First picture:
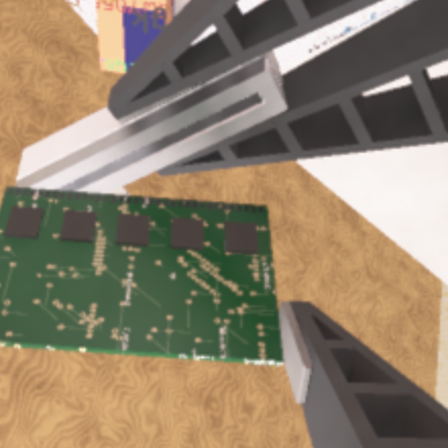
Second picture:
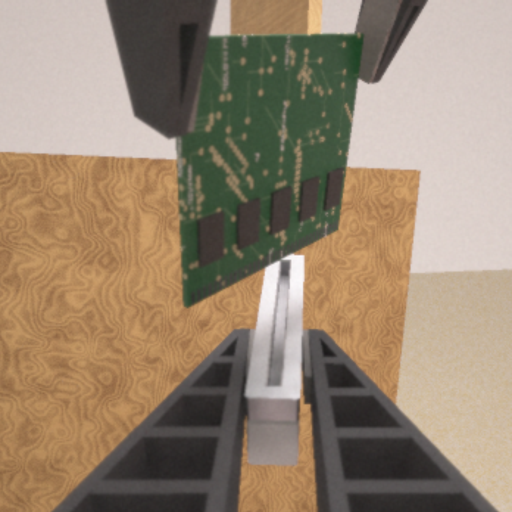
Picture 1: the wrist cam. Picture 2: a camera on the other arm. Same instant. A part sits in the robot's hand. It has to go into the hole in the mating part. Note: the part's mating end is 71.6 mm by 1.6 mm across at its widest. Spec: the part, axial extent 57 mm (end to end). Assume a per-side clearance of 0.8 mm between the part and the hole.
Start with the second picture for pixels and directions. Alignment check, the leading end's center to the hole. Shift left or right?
Right
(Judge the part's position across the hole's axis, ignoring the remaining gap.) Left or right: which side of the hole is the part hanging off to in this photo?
left
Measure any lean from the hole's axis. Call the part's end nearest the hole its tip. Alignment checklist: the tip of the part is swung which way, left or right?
left
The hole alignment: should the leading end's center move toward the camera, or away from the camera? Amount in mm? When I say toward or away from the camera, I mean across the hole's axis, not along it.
3 mm toward
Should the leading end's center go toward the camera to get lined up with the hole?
Yes
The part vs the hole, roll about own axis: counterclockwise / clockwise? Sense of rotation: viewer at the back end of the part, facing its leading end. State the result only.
Clockwise
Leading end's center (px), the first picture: (137, 197)
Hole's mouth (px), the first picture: (142, 154)
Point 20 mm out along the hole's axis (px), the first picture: (140, 200)
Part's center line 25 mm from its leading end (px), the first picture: (131, 256)
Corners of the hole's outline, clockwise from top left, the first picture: (35, 200), (258, 93), (263, 103), (42, 208)
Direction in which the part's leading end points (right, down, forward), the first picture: [0.04, -0.72, 0.70]
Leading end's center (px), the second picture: (272, 262)
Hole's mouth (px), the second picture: (280, 311)
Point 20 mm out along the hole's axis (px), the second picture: (281, 249)
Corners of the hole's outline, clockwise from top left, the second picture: (281, 260), (290, 260), (280, 385), (267, 385)
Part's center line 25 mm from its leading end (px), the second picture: (278, 176)
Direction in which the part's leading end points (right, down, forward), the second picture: [-0.08, 0.82, 0.57]
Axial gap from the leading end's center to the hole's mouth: 15 mm
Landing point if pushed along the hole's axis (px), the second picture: (273, 306)
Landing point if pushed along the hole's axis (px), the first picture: (139, 164)
